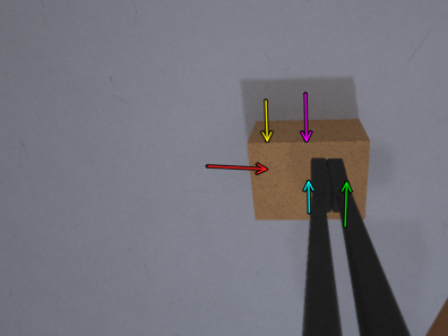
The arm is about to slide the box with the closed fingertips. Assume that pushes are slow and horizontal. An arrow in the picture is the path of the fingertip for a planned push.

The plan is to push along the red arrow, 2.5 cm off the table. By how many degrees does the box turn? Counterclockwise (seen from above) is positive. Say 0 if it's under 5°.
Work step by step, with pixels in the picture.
The push goes from (207, 166) to (266, 169).
In the picture, it goes mostly right.
The center of mass is at (308, 168).
The push's line passes through the center of mass.
Pushing right, through the center of mass, slides it with almost no turn.
Answer: 0
